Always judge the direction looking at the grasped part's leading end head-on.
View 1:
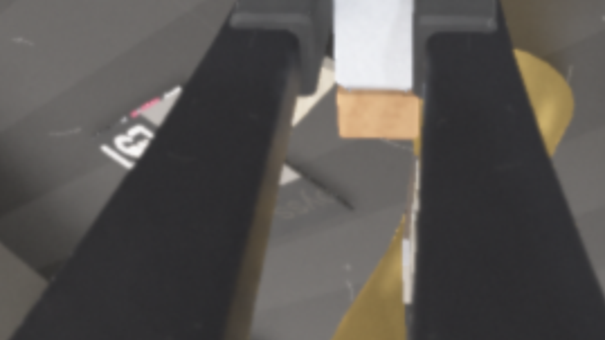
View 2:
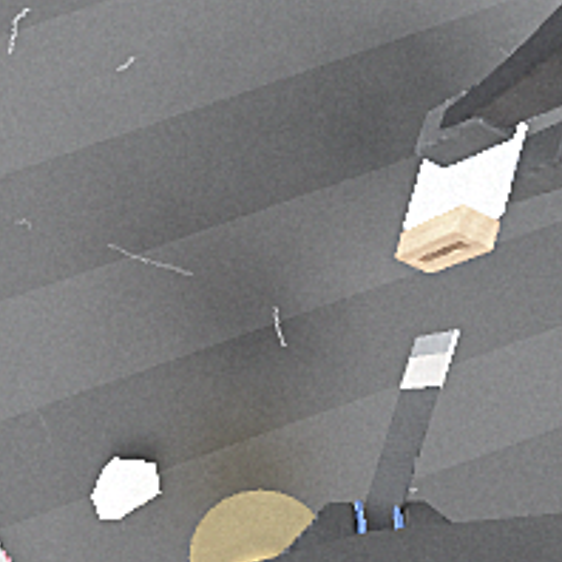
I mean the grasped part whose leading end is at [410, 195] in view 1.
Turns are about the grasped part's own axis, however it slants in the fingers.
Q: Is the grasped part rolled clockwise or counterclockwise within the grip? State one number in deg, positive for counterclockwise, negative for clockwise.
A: 21.1
